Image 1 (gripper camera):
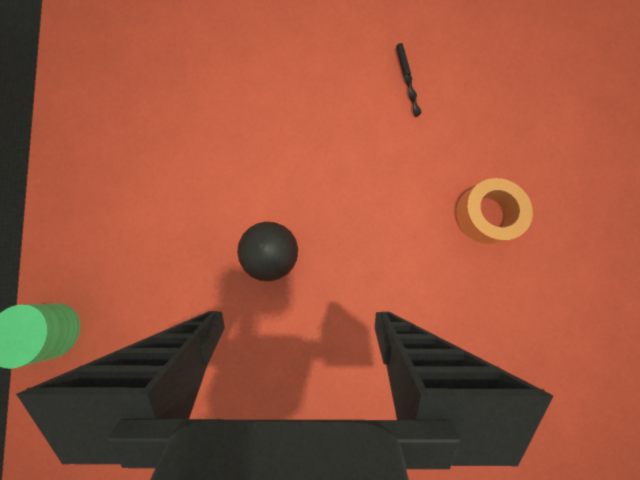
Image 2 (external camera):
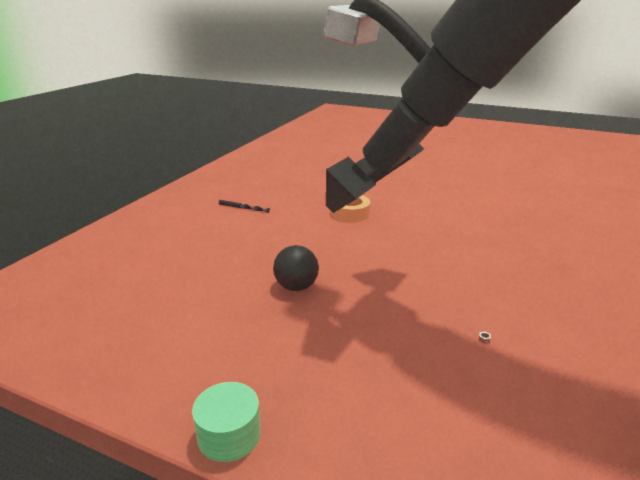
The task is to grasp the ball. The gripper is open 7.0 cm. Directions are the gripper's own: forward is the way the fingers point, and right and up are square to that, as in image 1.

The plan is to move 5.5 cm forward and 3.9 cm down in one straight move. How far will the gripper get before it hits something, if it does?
All the way

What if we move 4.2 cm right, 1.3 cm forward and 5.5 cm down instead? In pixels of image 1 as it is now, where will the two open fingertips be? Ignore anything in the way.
[316, 378] and [435, 379]

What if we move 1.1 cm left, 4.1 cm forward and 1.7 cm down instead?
[231, 297] and [343, 298]
